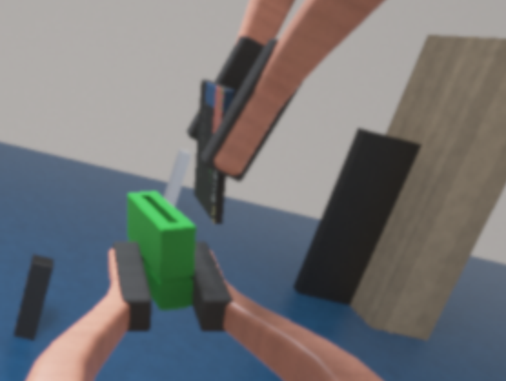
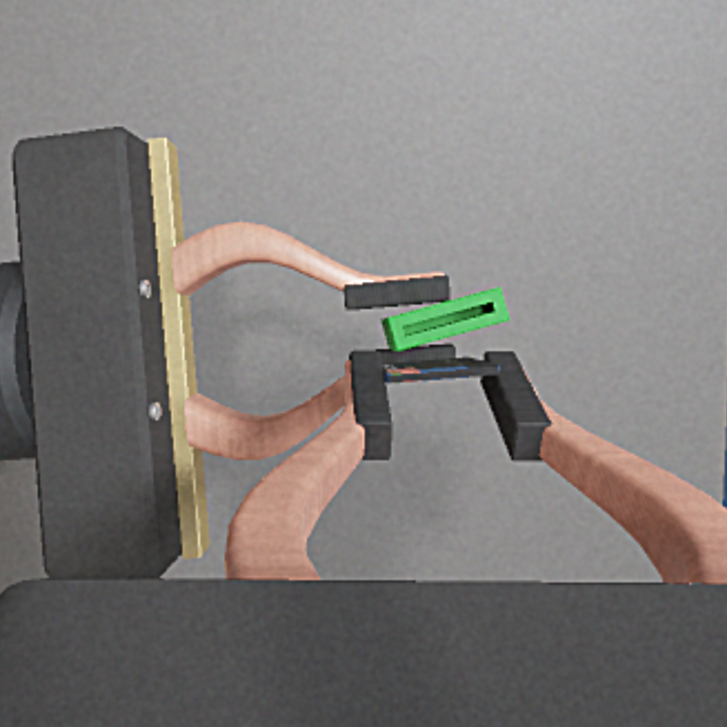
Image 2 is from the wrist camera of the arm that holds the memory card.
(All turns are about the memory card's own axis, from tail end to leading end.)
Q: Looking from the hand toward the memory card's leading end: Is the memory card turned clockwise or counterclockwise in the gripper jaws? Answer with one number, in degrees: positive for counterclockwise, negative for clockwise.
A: 5

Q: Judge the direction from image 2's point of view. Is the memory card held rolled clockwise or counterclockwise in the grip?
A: counterclockwise

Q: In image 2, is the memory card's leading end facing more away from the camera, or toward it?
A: away
